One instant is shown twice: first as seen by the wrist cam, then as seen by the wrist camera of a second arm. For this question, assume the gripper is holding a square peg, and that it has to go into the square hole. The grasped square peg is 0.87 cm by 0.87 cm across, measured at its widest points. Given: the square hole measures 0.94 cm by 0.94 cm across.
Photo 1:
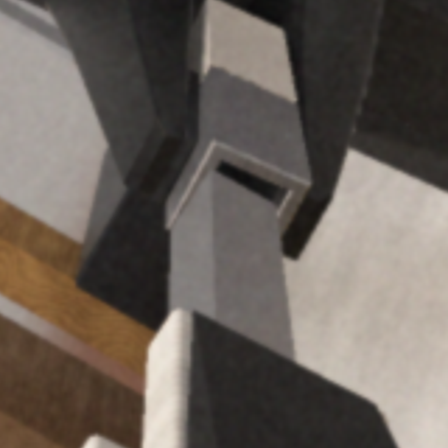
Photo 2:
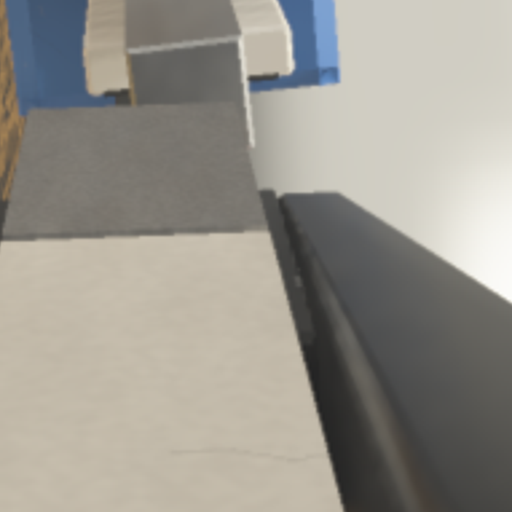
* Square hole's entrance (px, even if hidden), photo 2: [135, 201]
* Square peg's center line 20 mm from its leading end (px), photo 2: [180, 38]
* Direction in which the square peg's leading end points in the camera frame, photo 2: [0.04, 0.20, -0.98]
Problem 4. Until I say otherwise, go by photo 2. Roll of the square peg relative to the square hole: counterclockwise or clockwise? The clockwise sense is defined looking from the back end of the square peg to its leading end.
Clockwise
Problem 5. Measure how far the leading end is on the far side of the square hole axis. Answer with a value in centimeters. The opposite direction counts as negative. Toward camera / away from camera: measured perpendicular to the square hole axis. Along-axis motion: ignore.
-0.4
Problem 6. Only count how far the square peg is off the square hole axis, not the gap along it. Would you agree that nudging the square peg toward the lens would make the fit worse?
Yes
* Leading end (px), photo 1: [223, 214]
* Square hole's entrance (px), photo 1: [238, 207]
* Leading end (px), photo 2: [190, 100]
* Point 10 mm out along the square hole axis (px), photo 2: [134, 157]
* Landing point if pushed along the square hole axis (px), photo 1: [221, 168]
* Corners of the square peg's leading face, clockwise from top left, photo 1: [210, 167], [275, 203], [235, 261], [171, 226]
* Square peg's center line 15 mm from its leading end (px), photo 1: [226, 286]
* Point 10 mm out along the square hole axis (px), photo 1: [241, 249]
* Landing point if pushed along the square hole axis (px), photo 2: [197, 145]
